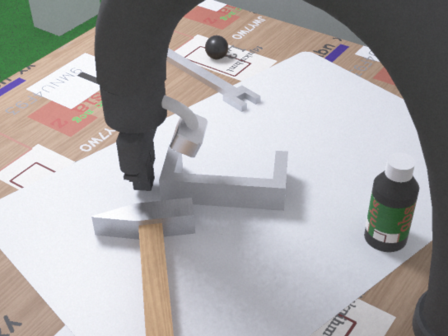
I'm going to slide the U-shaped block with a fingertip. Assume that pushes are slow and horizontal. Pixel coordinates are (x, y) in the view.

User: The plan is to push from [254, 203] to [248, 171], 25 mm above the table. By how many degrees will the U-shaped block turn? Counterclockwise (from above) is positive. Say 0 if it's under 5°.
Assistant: 29
